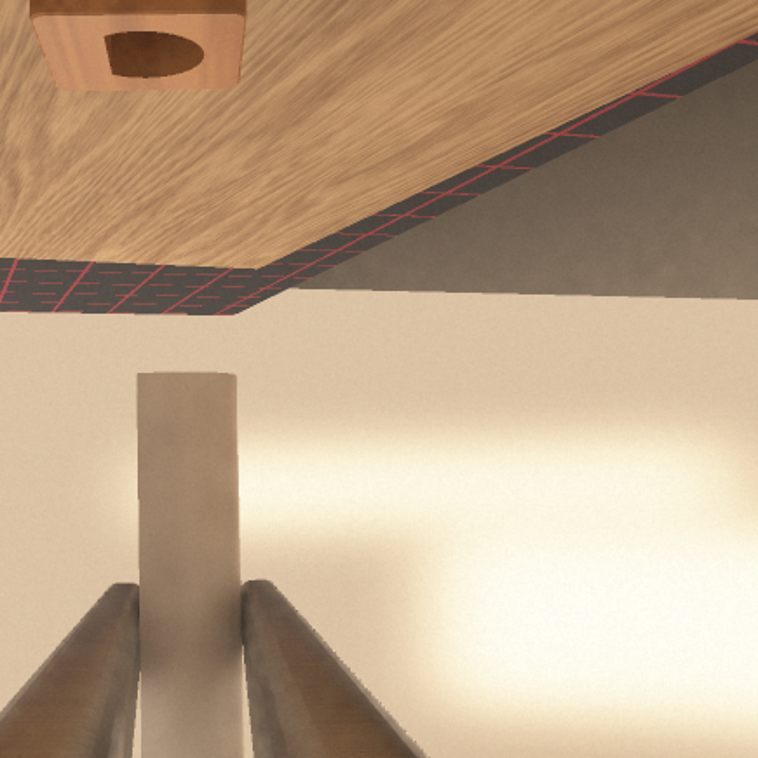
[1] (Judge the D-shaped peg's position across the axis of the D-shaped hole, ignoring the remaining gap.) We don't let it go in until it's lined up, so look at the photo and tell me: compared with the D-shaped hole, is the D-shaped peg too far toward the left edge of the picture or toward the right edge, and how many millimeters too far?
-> Toward the right edge, 4 mm
